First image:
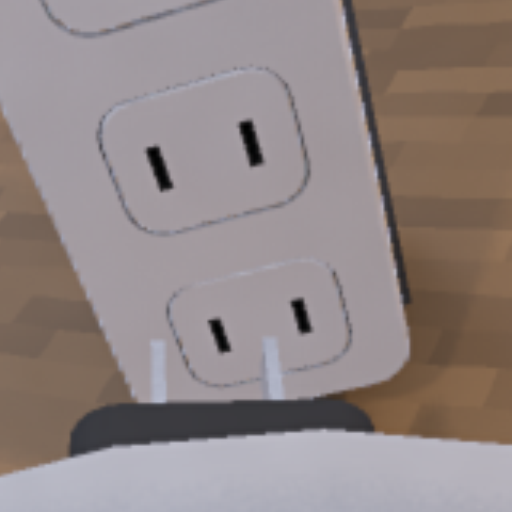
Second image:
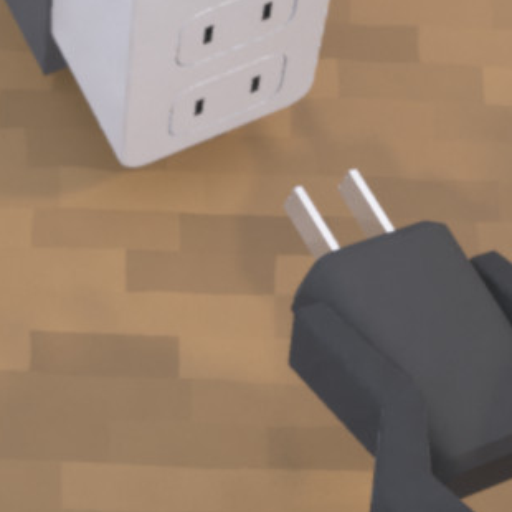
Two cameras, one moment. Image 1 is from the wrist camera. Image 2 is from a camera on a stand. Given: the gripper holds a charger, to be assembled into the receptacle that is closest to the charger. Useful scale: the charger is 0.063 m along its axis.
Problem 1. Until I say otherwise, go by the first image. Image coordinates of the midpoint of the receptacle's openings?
[204, 156]

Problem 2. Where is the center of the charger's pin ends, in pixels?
[213, 358]

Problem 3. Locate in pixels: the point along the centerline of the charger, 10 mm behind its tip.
[217, 416]

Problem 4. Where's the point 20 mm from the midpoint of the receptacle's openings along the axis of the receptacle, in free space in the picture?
[206, 245]

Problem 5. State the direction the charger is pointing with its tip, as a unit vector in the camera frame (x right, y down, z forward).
[-0.04, -0.75, 0.66]

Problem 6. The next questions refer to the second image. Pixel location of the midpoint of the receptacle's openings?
[237, 23]

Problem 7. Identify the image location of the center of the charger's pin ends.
[318, 186]

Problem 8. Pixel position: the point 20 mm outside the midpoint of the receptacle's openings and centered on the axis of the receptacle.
[285, 106]

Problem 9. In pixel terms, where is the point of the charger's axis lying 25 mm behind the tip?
[387, 296]

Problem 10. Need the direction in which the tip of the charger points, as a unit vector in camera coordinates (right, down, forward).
[-0.44, -0.76, 0.48]

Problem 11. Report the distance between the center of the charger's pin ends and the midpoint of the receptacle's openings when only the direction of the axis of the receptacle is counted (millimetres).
35.5

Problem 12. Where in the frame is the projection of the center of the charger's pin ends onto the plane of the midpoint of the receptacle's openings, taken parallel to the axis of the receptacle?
[233, 36]

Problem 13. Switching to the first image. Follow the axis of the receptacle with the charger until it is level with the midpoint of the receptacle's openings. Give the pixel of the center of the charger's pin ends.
[210, 187]

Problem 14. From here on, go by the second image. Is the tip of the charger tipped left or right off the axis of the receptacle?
Left

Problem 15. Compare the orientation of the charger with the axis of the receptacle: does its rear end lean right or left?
Right

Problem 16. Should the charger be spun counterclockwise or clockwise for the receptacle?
Counterclockwise

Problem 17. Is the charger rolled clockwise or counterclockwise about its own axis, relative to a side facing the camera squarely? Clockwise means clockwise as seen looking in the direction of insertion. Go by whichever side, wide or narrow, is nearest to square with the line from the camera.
Clockwise

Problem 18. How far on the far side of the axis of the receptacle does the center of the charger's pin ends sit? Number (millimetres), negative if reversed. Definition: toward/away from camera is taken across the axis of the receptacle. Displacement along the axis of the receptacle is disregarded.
4.3

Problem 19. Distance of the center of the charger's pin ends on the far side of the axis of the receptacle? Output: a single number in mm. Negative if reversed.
4.3
